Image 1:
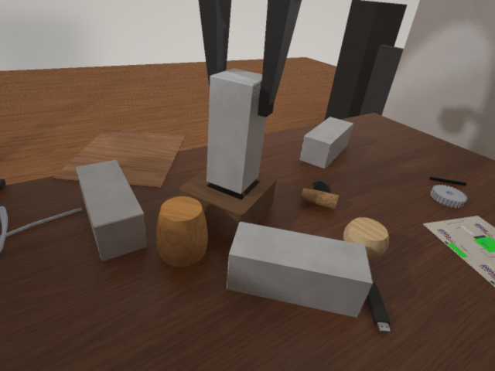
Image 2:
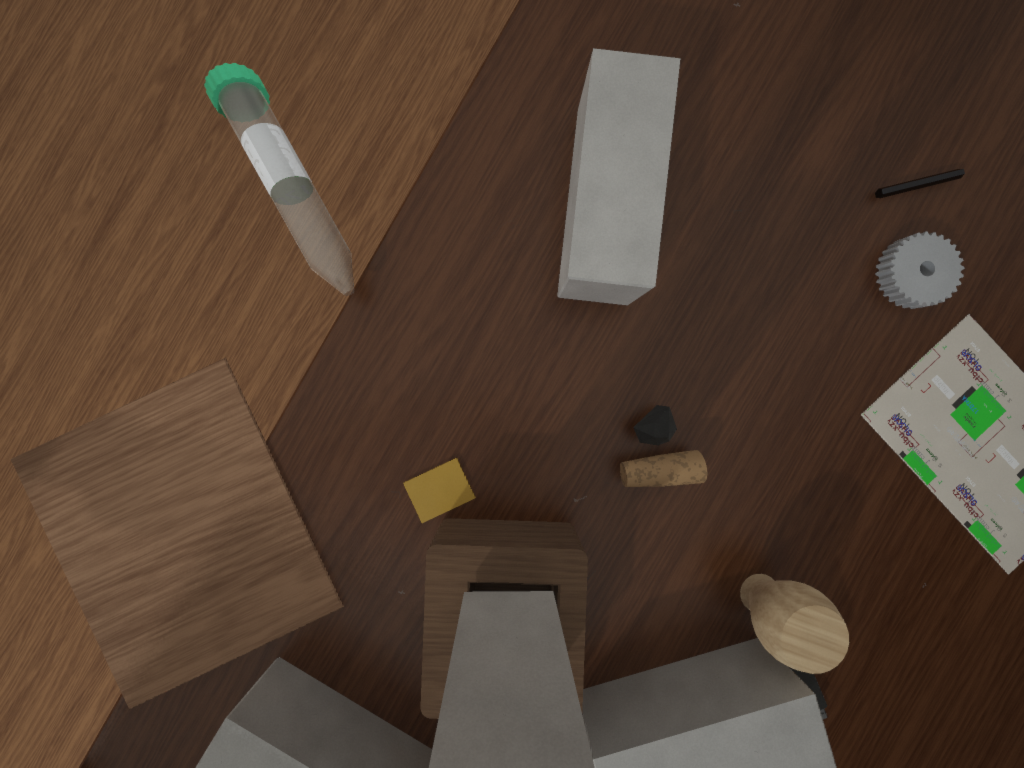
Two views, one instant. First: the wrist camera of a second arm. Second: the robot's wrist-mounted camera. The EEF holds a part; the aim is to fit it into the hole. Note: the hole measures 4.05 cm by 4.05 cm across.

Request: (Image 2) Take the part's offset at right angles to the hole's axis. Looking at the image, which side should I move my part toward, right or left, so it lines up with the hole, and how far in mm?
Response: Right, 1.6 mm
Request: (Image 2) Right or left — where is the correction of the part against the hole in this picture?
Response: Right
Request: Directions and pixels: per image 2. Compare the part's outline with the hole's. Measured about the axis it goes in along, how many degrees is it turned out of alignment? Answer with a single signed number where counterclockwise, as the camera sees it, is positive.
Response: +2 degrees
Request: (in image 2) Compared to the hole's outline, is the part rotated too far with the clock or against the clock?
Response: against
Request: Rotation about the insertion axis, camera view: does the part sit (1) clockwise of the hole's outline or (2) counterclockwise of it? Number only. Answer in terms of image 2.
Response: 2
